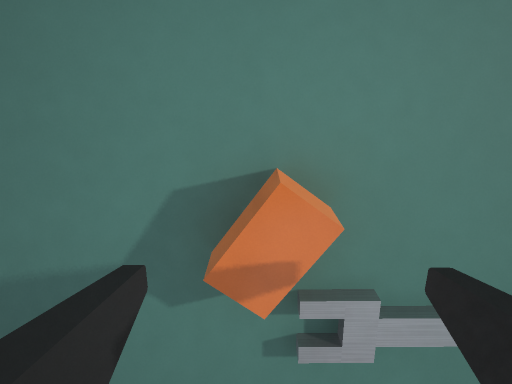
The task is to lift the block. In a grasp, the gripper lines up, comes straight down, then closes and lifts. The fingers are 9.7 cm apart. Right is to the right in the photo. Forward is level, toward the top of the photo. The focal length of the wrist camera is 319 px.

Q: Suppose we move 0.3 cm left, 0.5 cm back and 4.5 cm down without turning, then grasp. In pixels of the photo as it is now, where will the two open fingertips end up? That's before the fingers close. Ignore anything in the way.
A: (172, 235) and (372, 237)

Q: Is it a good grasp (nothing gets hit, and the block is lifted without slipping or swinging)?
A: Yes

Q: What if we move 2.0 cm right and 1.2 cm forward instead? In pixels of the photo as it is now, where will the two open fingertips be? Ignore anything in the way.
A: (203, 245) and (493, 248)

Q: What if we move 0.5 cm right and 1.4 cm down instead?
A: (170, 257) and (420, 259)

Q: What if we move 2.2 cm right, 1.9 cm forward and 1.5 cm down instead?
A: (214, 209) and (473, 211)
